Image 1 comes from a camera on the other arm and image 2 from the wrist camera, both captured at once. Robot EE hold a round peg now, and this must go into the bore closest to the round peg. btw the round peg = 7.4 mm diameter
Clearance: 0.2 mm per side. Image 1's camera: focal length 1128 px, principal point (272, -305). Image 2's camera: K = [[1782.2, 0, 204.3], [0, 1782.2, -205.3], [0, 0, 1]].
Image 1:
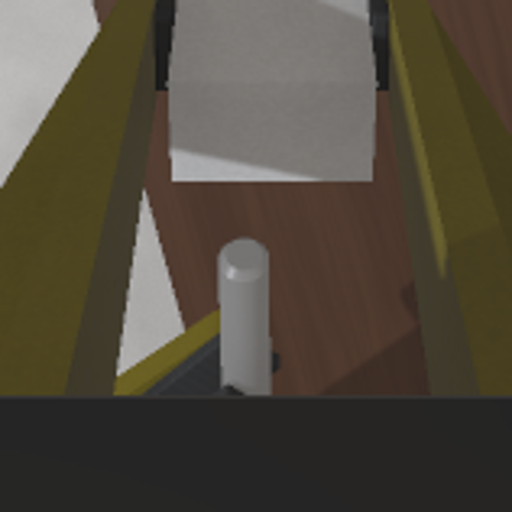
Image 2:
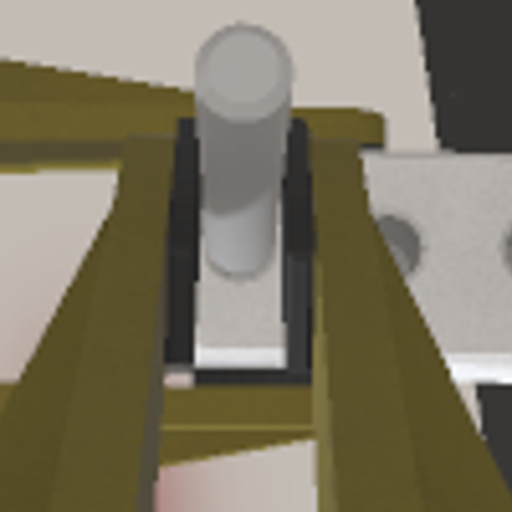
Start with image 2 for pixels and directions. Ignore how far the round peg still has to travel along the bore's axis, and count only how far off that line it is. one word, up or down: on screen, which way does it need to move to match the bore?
up

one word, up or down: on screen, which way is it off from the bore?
down

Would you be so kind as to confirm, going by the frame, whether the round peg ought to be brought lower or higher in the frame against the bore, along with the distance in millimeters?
Higher, 4.7 mm
